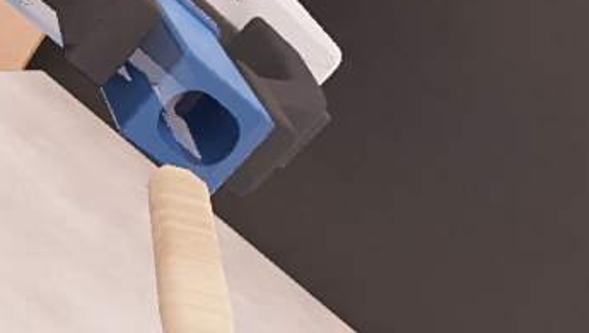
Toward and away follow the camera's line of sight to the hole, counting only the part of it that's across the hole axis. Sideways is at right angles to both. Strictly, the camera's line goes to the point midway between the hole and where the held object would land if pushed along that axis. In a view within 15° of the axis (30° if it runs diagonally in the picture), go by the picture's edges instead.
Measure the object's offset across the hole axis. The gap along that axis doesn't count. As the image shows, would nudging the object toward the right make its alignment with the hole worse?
No

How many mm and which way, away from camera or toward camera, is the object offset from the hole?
4 mm toward the camera.

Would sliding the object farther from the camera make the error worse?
No

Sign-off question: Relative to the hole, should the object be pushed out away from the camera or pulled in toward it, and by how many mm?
Out away from the camera, 4 mm

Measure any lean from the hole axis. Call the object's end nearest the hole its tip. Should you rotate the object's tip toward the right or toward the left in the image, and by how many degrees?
Toward the left, 7.8°

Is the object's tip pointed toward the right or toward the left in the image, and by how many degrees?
Toward the right, 7.8°

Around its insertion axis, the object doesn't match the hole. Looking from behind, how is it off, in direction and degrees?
Counter-clockwise by 25.2°

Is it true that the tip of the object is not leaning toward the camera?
Yes

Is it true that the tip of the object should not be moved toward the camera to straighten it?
No
